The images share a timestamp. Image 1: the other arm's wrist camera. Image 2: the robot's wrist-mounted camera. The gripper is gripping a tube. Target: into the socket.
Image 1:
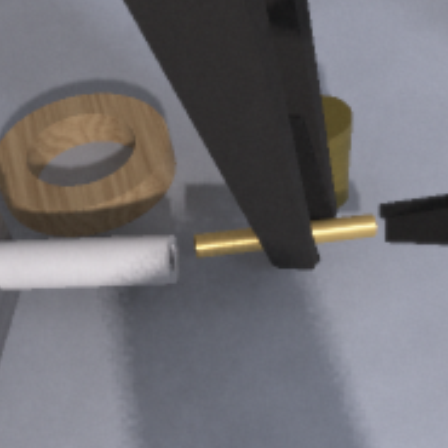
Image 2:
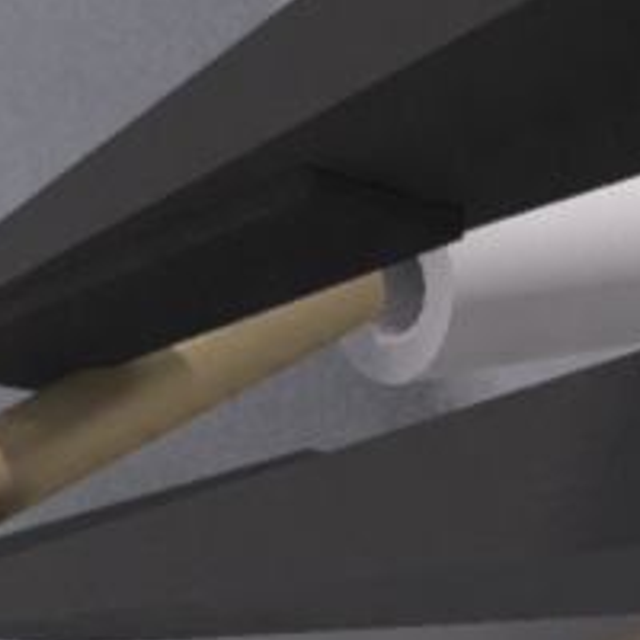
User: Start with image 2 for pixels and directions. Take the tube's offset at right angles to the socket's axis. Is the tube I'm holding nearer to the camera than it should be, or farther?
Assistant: It's nearer than it should be.
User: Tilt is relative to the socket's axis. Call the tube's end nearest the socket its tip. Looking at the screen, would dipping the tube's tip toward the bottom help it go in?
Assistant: Yes
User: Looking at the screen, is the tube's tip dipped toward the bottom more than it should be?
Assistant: No
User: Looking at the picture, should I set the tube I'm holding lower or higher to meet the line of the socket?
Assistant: lower
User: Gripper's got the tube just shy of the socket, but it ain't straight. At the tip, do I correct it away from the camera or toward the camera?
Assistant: Away
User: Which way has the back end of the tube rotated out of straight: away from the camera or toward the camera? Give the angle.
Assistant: Away from the camera, 6°
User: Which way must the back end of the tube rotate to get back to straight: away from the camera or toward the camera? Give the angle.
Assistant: Toward the camera, 6°
